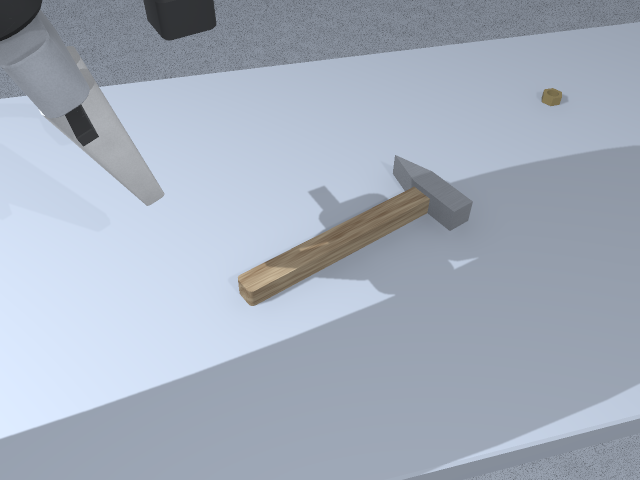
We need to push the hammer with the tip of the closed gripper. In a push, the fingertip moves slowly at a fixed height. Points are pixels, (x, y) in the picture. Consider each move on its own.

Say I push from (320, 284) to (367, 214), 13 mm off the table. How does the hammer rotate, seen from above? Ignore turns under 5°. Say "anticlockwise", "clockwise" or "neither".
clockwise

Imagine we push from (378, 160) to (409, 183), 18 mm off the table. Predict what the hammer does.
It slides along with almost no turn.

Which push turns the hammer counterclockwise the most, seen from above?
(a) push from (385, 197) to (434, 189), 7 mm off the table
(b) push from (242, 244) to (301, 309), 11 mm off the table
(b)
